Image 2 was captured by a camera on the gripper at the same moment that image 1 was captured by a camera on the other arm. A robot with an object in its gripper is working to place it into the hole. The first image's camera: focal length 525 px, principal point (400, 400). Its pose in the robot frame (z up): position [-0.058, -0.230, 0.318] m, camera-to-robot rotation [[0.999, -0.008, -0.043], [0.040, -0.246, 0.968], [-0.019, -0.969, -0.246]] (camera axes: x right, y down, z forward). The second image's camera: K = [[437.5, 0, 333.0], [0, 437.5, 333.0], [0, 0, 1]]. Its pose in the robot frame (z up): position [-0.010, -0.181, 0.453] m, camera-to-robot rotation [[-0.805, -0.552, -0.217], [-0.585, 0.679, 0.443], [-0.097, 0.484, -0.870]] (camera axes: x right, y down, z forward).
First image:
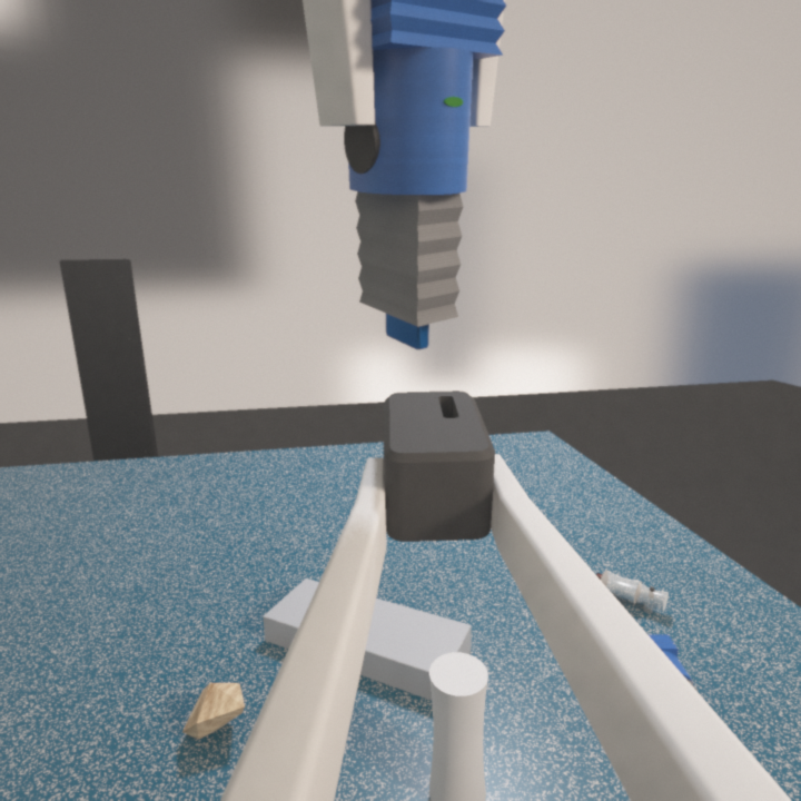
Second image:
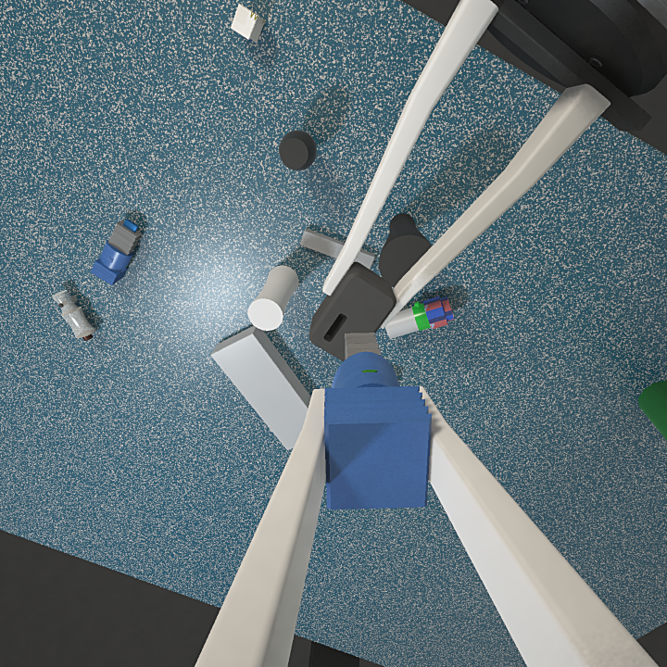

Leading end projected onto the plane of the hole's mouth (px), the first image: (407, 410)
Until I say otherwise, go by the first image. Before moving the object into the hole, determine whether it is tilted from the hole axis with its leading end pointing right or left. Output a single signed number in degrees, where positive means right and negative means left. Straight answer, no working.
-0.8
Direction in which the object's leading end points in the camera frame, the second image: [-0.01, -0.32, 0.95]
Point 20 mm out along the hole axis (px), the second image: (334, 346)
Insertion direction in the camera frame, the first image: [0.02, 0.92, 0.38]
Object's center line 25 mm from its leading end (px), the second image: (363, 380)
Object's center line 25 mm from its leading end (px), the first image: (406, 234)
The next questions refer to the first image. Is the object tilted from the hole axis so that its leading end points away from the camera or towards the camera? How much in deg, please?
3.6° away
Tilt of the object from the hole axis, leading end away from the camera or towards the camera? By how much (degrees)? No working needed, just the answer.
3.6° away
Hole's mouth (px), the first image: (448, 406)
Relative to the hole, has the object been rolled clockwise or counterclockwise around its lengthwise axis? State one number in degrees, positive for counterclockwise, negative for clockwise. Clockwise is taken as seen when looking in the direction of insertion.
34.2
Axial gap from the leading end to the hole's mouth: 18 mm
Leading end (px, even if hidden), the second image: (358, 354)
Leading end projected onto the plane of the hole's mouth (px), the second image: (357, 337)
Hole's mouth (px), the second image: (335, 327)
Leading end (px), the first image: (406, 341)
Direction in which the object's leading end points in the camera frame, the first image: [0.01, 0.90, 0.44]
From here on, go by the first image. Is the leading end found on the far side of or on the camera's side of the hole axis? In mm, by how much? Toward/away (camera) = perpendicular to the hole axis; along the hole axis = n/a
2 mm to the camera's side
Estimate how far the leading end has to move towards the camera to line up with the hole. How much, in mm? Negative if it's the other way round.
-2
